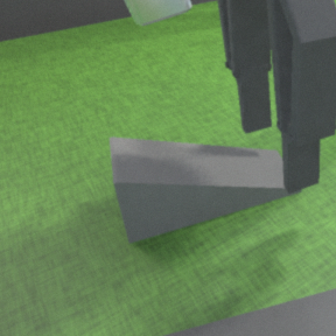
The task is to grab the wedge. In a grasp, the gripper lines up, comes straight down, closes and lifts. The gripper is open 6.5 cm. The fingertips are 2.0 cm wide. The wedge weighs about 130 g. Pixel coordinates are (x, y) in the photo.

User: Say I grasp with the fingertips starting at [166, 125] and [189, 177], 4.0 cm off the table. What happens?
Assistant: The fingers miss it, and close on air.
